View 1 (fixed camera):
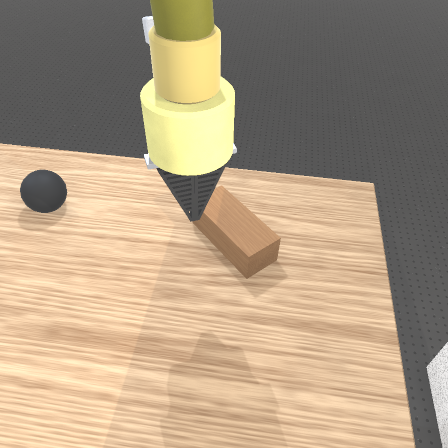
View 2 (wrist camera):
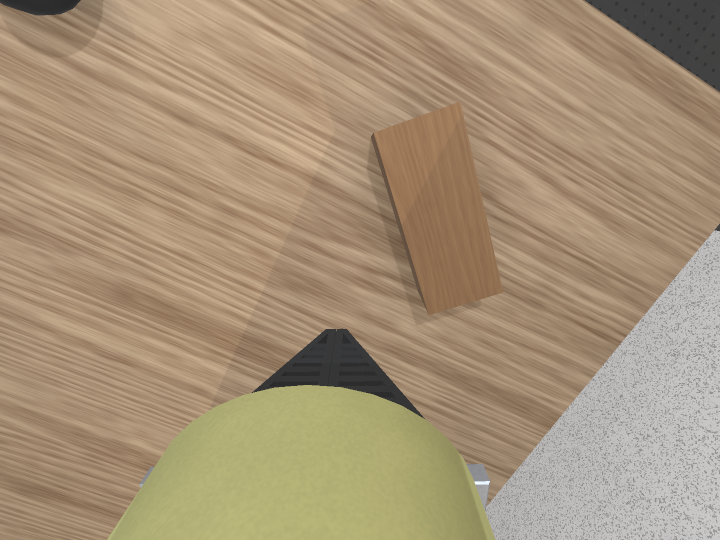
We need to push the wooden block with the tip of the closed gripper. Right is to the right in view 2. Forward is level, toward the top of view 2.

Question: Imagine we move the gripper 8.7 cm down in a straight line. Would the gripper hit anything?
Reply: No
